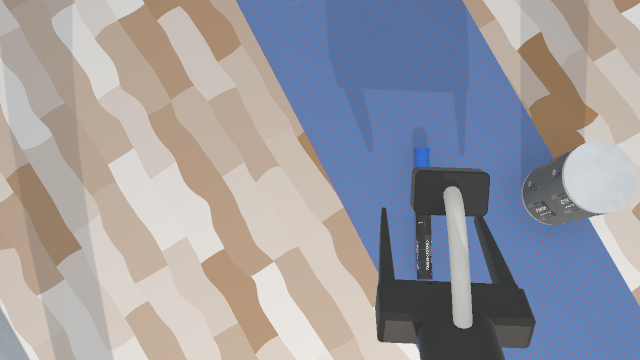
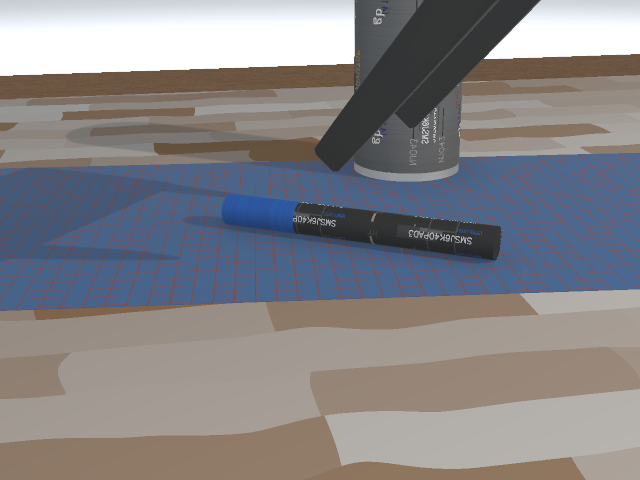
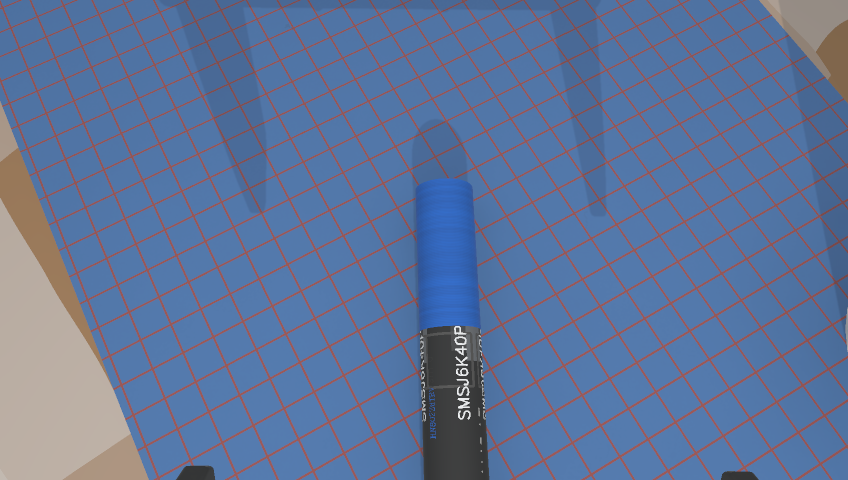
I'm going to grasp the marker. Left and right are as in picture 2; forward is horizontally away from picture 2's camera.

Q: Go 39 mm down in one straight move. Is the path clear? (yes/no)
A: yes
